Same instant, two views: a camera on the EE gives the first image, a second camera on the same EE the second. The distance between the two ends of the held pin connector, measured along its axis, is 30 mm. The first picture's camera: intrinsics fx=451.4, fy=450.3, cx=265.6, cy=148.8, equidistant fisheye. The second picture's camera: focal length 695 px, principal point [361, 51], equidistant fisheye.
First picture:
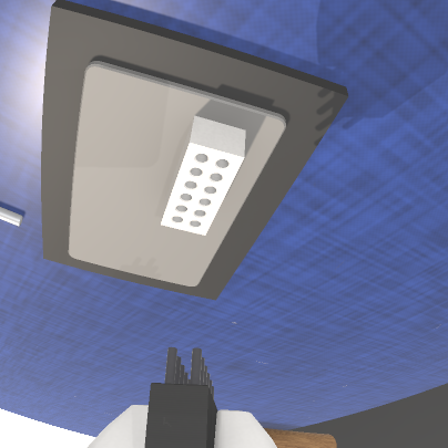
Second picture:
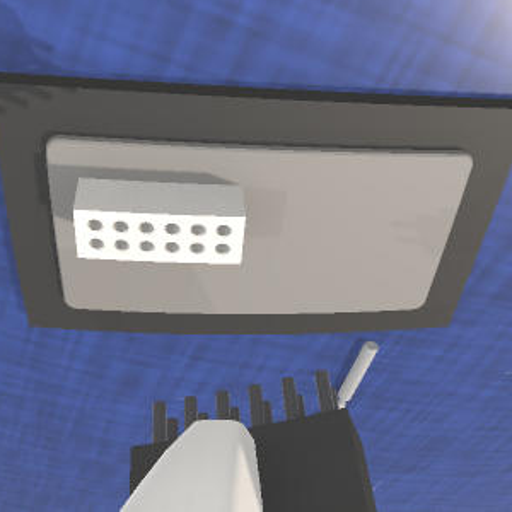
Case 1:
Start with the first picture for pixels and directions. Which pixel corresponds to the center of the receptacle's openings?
[198, 194]

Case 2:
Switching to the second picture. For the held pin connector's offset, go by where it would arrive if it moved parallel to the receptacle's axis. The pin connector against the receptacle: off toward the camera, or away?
toward the camera

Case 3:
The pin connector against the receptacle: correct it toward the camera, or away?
away

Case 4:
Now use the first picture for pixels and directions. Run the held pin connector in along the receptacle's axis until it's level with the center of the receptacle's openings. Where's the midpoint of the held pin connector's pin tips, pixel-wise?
[206, 228]

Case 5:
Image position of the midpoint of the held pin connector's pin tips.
[193, 370]

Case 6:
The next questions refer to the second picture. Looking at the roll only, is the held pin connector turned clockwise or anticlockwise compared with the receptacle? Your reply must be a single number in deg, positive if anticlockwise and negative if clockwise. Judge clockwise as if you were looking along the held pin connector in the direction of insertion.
21.4

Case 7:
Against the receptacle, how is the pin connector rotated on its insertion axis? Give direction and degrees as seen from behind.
Anticlockwise 21.4°

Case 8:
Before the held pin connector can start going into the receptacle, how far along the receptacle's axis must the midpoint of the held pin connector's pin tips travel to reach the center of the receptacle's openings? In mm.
41.1 mm

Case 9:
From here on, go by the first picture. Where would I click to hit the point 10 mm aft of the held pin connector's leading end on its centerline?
[190, 410]

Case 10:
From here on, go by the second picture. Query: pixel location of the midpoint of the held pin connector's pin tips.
[243, 399]

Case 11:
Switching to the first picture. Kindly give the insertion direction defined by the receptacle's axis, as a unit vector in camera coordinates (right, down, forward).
[0.00, -0.69, 0.72]

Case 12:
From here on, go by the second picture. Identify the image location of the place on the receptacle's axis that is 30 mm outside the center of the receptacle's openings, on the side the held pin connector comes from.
[157, 362]

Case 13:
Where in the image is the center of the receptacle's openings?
[159, 238]

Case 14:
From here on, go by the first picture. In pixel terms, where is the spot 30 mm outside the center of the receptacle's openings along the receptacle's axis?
[185, 300]

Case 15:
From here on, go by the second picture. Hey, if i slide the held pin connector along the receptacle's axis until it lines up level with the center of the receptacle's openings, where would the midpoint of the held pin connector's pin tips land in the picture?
[226, 219]

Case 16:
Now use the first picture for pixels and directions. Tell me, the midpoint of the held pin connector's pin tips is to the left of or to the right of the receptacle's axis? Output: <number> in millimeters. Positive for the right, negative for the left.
3.2

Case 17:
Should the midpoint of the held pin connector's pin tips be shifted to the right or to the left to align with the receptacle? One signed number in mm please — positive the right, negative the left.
-3.2

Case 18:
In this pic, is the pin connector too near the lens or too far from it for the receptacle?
Too far

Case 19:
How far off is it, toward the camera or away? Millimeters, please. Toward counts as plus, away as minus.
-14.0 mm
